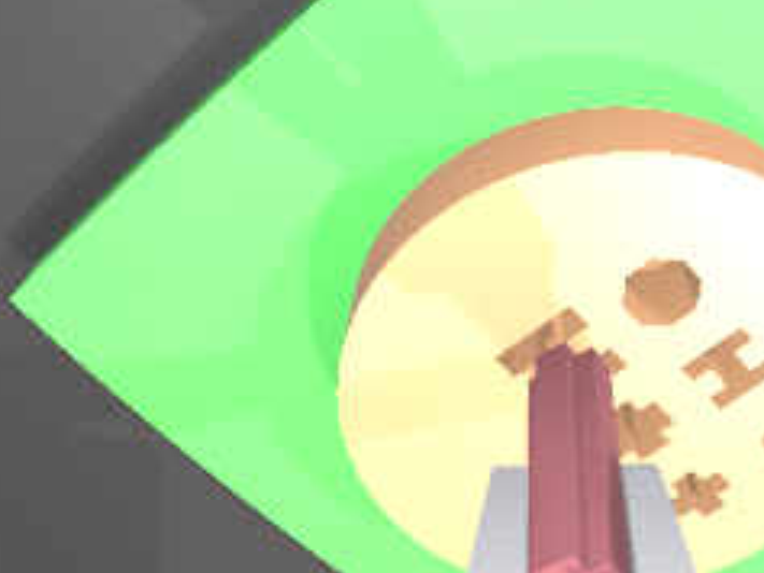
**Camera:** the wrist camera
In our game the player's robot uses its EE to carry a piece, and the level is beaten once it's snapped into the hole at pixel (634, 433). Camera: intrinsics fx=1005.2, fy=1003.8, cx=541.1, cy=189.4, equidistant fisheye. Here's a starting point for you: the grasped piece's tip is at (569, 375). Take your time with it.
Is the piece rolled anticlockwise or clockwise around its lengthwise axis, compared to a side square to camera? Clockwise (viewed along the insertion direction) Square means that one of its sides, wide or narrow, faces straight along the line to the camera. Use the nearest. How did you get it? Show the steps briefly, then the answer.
Across its tip, its midline runs from (537, 391) to (601, 358)
Square to the camera, that would run from (532, 376) to (606, 373)
So it's rolled about 29° anticlockwise
Answer: anticlockwise

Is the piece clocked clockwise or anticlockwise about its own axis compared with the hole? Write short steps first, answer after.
Across its tip, its midline runs from (537, 391) to (601, 358)
Matched to the hole, that would run from (540, 394) to (598, 355)
So it's rolled about 8° clockwise
Answer: clockwise

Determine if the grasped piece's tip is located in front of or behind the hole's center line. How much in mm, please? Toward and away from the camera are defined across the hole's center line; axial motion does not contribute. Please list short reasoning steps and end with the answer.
Tip at (569, 375), hole at (634, 433)
Gap along the axis ≈ 3.1 mm
Pushed straight in, it lands at (568, 367)
Its miss has a component of 76.5 px toward the viewer
Scale that way ≈ 3.51 px/mm
Offset = 76.5 / 3.51 = 21.8 mm
Answer: in front, 21.8 mm

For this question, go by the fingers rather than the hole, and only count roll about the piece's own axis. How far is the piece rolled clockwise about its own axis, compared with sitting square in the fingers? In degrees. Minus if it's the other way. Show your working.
Across its tip, its midline runs from (537, 391) to (601, 358)
Square in the fingers, that would run from (532, 375) to (606, 375)
So it's rolled about 32° anticlockwise
Answer: -32

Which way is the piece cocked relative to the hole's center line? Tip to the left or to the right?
right

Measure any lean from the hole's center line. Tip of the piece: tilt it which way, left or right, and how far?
2° to the left

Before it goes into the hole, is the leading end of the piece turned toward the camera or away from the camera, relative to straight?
away

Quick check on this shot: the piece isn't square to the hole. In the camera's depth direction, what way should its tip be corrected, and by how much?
Toward the camera, 5°
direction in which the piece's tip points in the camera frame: [0.00, -0.36, 0.93]
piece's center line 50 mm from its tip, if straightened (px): (591, 541)
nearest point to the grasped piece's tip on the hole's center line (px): (636, 441)
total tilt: 5 deg
